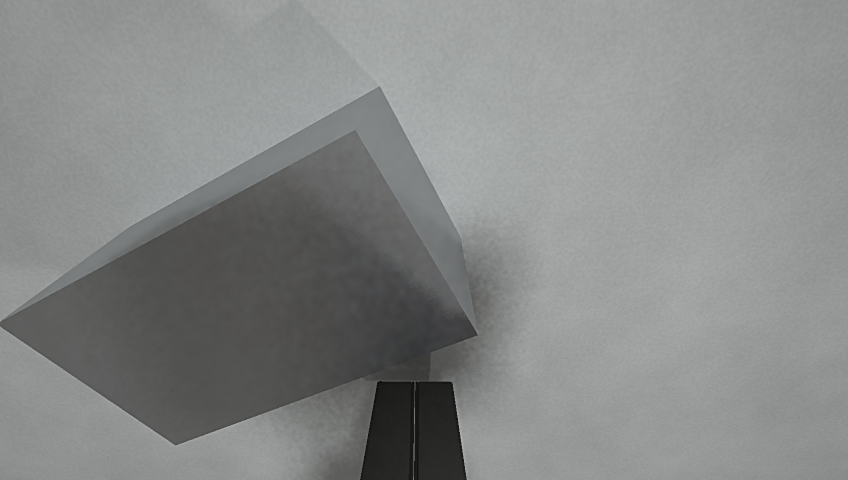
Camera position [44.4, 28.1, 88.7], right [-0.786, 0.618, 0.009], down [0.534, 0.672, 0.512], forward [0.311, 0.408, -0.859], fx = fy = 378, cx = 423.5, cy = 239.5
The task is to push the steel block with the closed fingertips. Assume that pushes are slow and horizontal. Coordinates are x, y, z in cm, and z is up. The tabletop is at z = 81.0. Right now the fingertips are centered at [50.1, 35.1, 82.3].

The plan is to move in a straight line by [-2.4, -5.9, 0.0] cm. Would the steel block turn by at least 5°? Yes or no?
Yes
